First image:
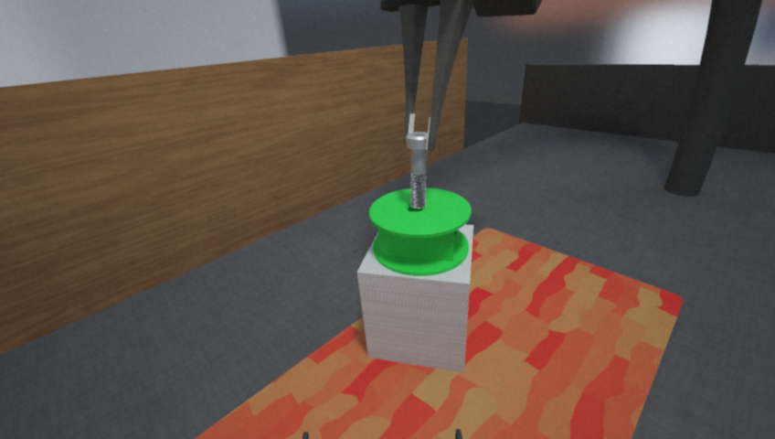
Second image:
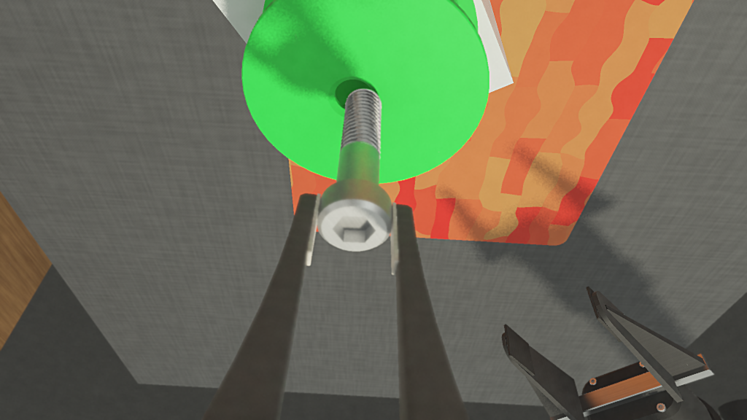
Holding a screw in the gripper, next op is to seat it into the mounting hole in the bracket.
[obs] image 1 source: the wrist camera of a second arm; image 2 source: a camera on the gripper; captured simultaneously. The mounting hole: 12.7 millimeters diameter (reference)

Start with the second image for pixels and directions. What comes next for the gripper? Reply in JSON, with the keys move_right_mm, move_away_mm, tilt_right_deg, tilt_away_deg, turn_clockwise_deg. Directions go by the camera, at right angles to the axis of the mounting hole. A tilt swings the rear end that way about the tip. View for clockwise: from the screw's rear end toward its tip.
{"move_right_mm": -3.5, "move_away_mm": 0.1, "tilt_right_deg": 0, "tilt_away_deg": 2, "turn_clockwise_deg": 0}

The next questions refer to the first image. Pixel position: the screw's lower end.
[418, 205]

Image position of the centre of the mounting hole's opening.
[415, 207]

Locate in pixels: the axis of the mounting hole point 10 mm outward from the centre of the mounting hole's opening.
[414, 195]

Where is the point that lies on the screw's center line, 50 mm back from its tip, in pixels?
[418, 143]

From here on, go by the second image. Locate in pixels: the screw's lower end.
[363, 103]

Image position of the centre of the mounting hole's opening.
[353, 98]

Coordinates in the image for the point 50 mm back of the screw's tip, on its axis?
[355, 210]

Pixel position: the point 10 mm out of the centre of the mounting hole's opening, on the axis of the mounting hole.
[351, 116]

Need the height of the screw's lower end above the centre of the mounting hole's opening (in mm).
2 mm

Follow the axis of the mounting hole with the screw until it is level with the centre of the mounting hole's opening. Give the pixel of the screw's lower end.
[364, 99]

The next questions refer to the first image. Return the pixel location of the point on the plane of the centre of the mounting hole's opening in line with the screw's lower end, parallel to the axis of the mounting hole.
[418, 208]

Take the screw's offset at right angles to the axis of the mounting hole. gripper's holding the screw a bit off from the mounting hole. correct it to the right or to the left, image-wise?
to the left

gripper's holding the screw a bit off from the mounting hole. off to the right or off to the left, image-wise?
to the right
